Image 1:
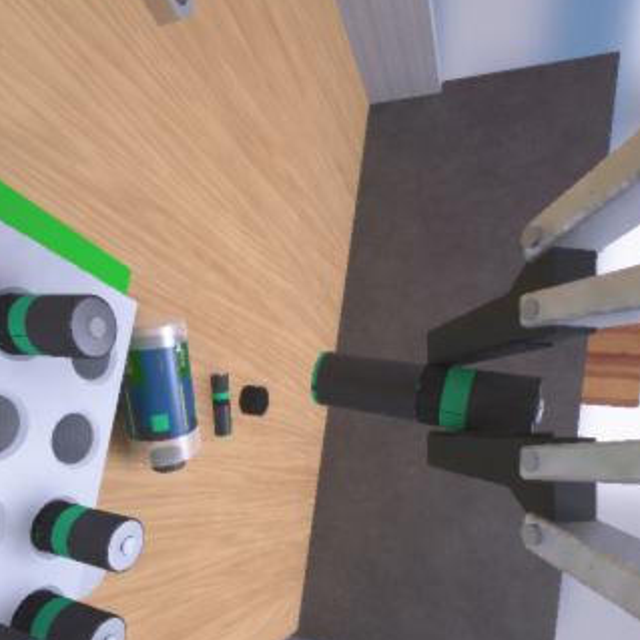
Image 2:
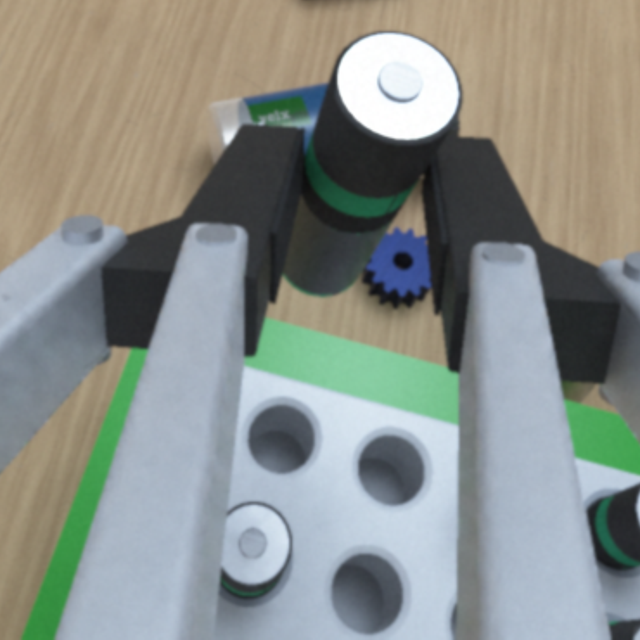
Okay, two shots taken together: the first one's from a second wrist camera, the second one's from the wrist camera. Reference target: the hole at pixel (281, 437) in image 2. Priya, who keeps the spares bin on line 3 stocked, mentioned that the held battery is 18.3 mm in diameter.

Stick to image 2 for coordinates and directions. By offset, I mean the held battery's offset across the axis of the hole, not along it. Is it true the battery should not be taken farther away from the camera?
Yes
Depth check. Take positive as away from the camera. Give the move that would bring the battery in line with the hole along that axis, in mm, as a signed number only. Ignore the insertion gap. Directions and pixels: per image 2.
-17.9
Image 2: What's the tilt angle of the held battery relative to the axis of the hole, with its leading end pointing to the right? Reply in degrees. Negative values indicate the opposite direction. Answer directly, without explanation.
-5
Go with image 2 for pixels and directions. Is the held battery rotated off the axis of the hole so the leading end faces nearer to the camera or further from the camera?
further
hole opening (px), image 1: (95, 354)
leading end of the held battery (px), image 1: (322, 377)
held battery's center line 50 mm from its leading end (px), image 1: (479, 401)
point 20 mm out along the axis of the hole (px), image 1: (137, 357)
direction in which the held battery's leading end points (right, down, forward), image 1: [-0.87, -0.18, 0.45]
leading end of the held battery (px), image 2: (319, 254)
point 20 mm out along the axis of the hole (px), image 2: (286, 419)
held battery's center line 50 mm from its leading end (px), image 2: (374, 137)
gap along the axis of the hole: 0.0836 m
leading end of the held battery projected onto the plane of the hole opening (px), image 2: (292, 374)
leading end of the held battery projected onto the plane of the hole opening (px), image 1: (128, 363)
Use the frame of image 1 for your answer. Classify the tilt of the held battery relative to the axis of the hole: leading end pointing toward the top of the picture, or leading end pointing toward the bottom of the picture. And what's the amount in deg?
up, 4°
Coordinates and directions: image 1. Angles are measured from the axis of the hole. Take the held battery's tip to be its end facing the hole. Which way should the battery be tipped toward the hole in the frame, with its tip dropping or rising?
dropping
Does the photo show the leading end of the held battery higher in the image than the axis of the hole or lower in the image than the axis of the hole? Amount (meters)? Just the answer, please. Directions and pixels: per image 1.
lower, 0.0024 m
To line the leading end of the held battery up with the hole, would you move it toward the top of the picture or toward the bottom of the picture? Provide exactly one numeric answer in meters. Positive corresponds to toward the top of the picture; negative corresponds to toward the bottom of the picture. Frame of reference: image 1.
+0.0024
